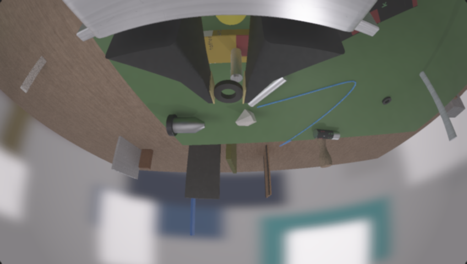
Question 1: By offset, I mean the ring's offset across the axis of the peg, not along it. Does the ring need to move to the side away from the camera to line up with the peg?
Yes
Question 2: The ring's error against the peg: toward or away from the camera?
Toward
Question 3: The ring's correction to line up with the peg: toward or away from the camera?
Away
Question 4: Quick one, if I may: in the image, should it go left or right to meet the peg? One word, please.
right
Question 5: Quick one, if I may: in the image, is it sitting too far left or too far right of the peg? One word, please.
left
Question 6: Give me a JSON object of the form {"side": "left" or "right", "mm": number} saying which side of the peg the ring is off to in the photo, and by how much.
{"side": "left", "mm": 6.5}
